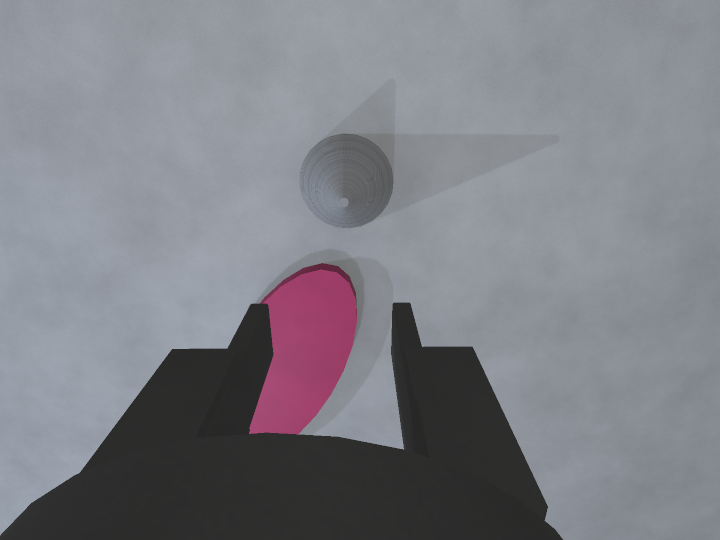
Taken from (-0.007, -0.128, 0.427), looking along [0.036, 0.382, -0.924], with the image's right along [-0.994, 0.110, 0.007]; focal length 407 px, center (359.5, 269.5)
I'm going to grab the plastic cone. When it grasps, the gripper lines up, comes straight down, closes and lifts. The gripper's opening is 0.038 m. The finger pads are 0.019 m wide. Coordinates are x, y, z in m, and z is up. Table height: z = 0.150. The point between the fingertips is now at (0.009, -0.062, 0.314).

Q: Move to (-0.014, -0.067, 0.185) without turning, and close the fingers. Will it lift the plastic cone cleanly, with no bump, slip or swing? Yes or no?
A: No

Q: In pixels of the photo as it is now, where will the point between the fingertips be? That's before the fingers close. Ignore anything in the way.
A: (380, 207)
